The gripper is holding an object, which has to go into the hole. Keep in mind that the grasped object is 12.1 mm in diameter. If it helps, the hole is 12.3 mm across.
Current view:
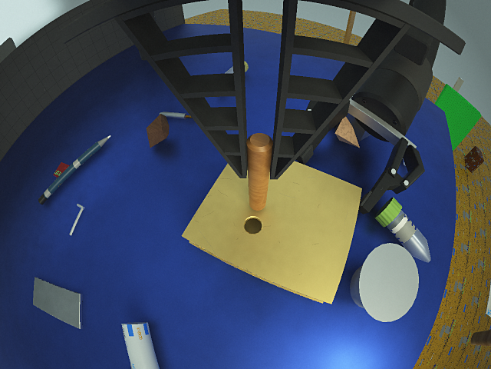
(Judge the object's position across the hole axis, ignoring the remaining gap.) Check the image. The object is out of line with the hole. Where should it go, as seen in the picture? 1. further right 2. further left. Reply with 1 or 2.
2
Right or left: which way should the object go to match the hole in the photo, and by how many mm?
Left, 2.7 mm
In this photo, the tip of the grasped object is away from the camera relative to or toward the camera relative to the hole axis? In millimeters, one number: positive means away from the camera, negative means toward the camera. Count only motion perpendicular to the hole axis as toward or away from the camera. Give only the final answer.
15.9
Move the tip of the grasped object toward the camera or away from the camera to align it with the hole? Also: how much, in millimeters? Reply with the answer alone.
Toward, 15.9 mm
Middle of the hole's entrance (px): [253, 225]
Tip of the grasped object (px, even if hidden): [257, 203]
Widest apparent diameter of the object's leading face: 12 px
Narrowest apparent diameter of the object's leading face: 11 px
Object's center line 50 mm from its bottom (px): [259, 160]
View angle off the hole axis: 19.3°
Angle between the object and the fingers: 0.2°
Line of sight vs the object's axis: 25.7°
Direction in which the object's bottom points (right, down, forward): [0.02, 0.51, 0.86]
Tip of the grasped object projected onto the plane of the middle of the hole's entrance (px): [257, 204]
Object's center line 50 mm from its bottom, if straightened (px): [259, 160]
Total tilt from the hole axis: 0.2°
